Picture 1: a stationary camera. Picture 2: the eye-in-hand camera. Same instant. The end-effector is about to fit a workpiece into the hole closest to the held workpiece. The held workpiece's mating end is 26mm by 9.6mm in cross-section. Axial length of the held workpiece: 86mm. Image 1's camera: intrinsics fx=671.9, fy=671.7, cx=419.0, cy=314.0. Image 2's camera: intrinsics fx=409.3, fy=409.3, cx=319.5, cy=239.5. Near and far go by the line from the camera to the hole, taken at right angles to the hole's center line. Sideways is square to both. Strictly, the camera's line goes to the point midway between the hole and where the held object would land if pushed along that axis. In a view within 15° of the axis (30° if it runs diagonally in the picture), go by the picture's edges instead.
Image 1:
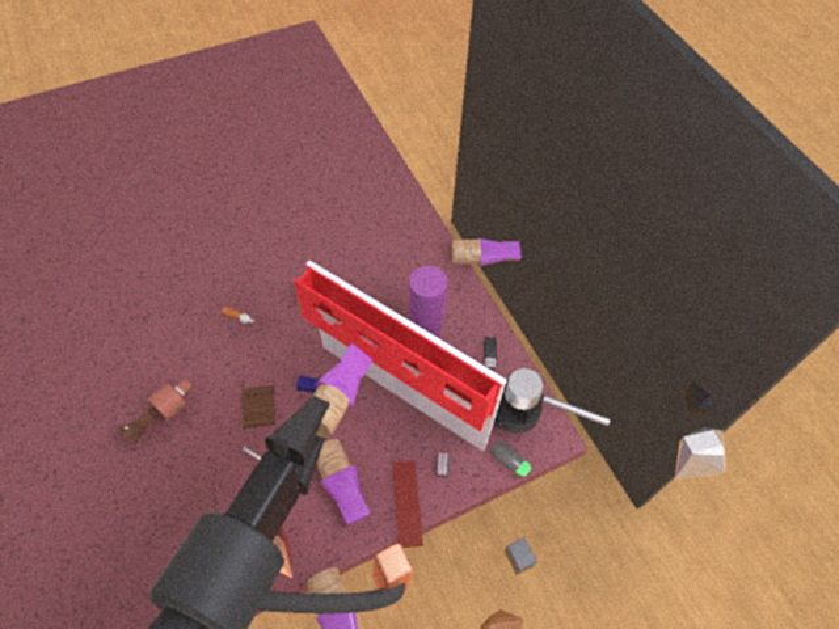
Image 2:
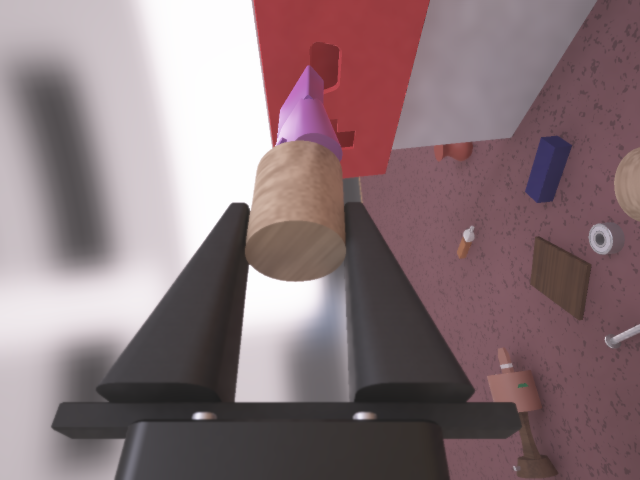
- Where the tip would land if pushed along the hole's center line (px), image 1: (373, 337)

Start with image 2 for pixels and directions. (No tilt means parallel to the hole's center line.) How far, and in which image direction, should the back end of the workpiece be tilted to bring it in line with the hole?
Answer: 6° to the right

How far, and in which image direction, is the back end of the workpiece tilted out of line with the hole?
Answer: 6° to the left
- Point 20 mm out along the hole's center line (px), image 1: (355, 355)
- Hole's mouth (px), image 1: (368, 340)
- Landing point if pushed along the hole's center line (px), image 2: (297, 60)

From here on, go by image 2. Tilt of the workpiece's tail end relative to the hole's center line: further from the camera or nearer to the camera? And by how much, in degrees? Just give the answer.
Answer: Nearer, 12°

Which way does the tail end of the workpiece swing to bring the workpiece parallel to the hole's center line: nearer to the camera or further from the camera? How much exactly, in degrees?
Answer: Further, 12°
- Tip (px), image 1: (360, 353)
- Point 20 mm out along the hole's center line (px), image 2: (331, 100)
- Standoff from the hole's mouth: 21 mm

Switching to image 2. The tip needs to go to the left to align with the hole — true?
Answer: No

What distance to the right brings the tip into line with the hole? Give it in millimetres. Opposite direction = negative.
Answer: 12
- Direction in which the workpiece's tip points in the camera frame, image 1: [0.40, -0.70, 0.60]
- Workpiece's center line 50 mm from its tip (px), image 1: (335, 393)
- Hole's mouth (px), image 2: (325, 70)

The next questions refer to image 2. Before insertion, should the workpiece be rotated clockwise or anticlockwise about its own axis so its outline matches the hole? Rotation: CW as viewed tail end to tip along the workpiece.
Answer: Anticlockwise

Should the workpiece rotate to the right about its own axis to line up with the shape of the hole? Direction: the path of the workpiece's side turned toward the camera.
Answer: No
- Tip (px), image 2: (302, 92)
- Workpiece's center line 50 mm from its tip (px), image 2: (299, 171)

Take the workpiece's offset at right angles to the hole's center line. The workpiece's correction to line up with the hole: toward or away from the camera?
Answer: Away

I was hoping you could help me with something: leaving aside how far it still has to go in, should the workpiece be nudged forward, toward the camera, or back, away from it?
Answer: back
